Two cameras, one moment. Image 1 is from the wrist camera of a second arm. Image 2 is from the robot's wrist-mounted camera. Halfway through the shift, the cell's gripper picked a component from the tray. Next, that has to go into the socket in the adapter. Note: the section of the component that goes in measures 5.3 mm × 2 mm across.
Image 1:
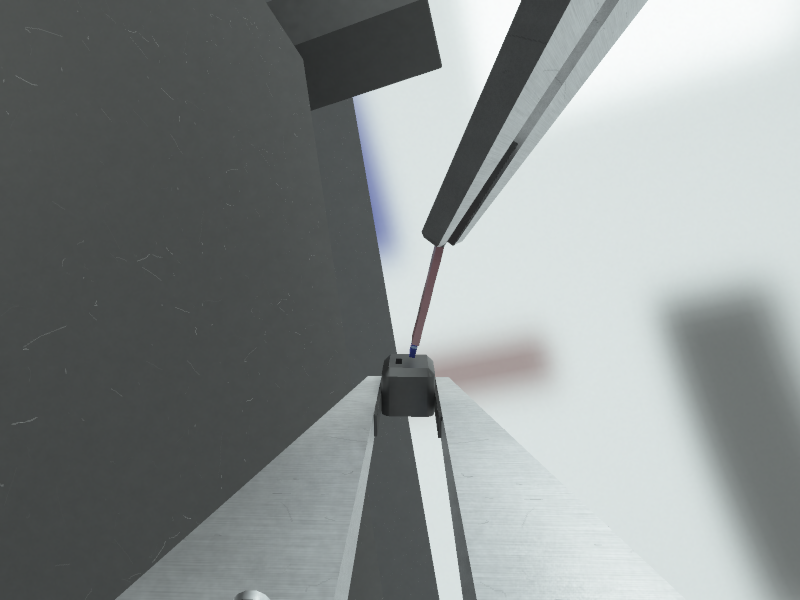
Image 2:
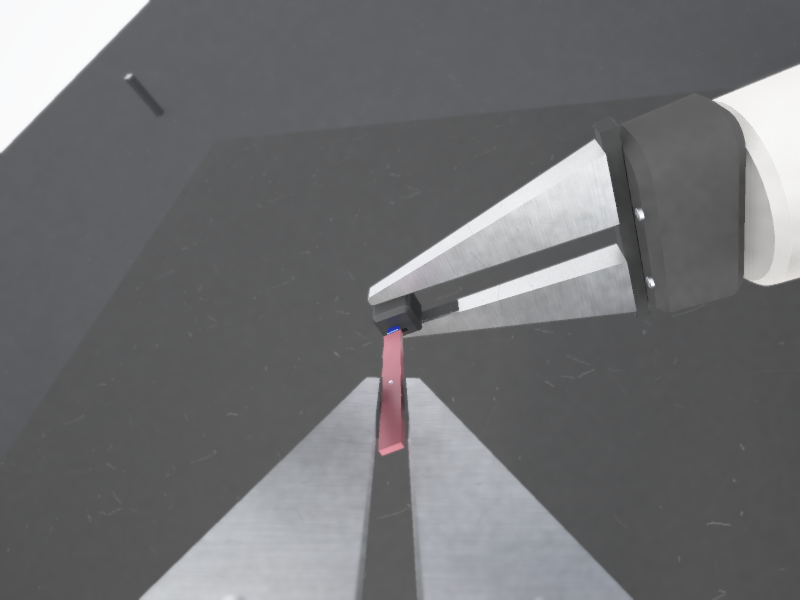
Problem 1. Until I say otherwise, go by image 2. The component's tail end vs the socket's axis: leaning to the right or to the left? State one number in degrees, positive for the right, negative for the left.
0.6

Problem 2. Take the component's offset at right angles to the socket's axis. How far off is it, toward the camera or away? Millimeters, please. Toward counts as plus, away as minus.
+3 mm

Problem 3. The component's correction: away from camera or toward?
Away from the camera.

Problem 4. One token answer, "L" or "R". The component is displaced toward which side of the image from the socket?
L

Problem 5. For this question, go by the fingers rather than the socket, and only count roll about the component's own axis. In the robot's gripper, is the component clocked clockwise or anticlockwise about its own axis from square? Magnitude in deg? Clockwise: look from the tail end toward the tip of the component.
27.5 degrees anticlockwise

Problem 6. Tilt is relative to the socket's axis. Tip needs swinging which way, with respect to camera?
Toward the camera.

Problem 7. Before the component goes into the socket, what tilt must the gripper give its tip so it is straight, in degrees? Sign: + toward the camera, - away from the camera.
+14.1°
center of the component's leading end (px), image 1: x=411, y=354
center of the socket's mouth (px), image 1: x=398, y=361
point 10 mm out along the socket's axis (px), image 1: x=399, y=332
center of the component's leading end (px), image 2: x=393, y=328
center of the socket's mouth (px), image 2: x=401, y=330
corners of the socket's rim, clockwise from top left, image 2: x=395, y=331, x=406, y=327, x=408, y=330, x=397, y=334
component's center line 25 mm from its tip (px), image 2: x=392, y=360
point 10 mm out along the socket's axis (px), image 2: x=401, y=346
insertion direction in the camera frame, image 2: [0.01, -0.66, 0.75]
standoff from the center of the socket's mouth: 2 mm
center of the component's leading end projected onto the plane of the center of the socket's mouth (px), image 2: x=393, y=326
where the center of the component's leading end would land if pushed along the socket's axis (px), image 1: x=411, y=359

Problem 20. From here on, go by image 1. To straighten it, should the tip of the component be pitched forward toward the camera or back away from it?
The tip should be pitched forward toward the camera.

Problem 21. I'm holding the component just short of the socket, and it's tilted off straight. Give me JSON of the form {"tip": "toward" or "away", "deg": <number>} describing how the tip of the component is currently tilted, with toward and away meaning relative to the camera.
{"tip": "away", "deg": 7.3}
